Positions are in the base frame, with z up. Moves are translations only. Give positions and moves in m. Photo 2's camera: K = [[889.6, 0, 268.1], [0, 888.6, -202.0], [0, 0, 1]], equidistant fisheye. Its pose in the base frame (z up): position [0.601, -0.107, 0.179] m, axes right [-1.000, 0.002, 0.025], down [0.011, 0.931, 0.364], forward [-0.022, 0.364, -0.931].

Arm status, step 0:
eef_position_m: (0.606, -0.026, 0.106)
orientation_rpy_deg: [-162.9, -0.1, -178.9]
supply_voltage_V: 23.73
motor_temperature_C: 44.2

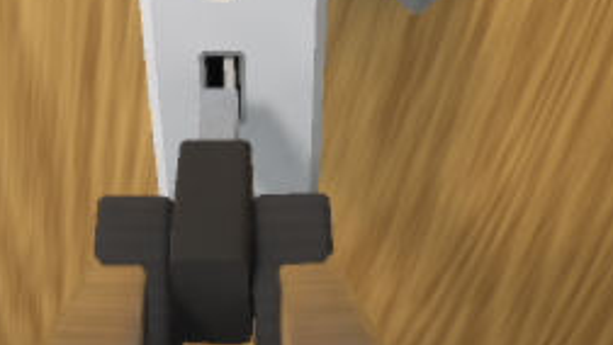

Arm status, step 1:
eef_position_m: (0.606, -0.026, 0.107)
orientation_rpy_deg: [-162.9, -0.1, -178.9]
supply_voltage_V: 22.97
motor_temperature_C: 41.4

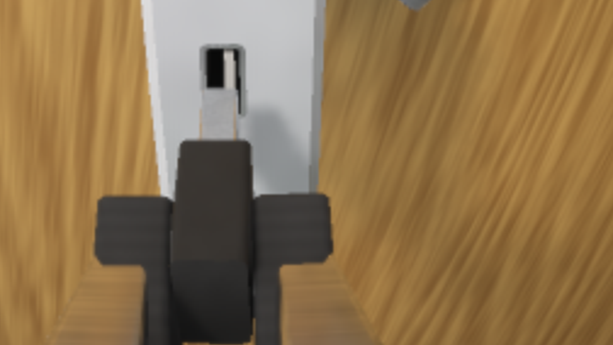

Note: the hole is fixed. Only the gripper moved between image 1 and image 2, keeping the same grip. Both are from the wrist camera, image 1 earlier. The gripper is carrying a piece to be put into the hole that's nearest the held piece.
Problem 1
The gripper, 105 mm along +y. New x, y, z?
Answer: (0.606, 0.079, 0.107)
